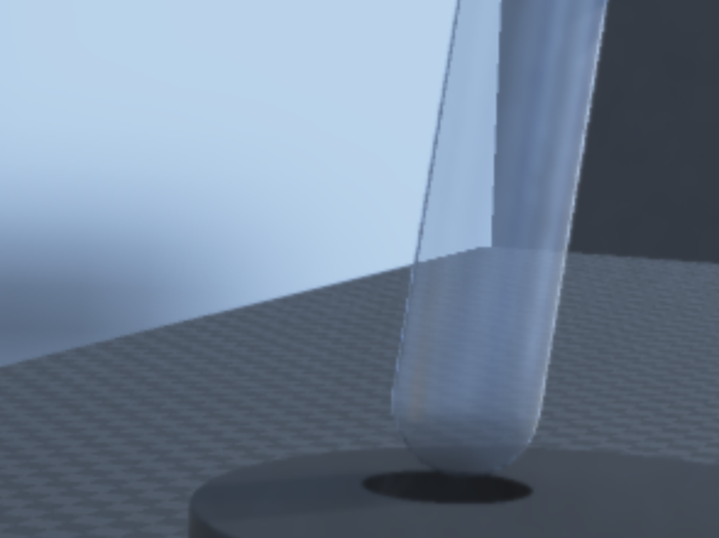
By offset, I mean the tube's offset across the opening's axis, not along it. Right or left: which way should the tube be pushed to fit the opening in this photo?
It should be pushed to the left.
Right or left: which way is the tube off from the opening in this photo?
It's off to the right.
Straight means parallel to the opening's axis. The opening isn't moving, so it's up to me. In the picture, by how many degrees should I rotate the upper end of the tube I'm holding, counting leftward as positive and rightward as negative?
7°
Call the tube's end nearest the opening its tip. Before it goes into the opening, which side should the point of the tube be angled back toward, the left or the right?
It should be angled back toward the right.
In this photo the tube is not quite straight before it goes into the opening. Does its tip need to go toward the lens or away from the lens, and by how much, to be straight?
Away from the lens, 4°
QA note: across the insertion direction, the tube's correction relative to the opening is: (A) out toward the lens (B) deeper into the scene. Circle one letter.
A
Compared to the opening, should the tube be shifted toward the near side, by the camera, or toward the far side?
Toward the near side, 4 mm.
